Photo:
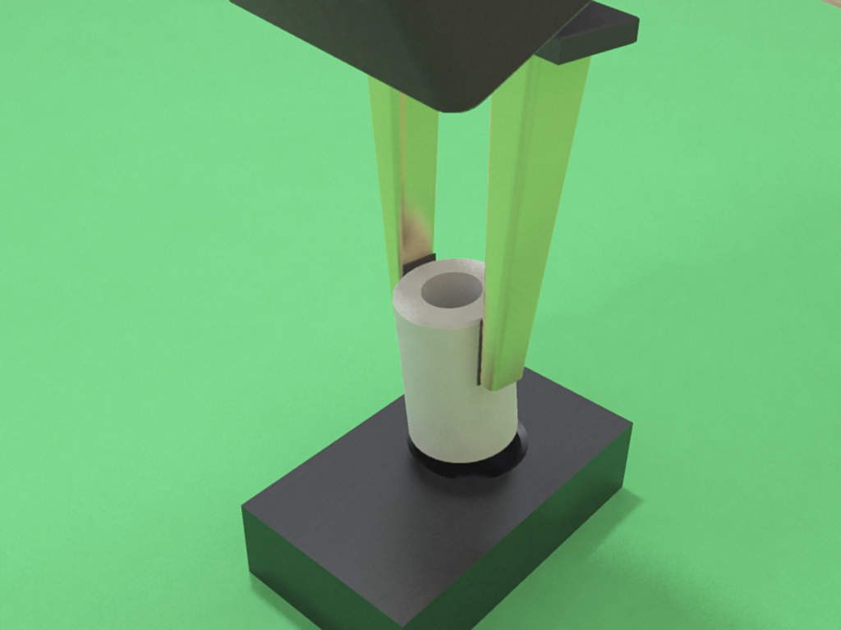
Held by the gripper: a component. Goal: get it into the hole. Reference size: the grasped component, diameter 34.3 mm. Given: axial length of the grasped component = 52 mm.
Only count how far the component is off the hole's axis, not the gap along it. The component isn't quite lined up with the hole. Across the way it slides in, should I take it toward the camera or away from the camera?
away

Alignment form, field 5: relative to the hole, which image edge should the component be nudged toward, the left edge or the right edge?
Right edge

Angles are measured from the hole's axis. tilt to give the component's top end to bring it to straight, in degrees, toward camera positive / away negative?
-2°

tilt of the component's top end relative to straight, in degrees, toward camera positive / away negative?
+2°

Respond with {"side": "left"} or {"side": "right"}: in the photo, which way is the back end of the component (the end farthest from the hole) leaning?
{"side": "left"}

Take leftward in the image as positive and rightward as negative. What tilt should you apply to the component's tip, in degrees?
5°
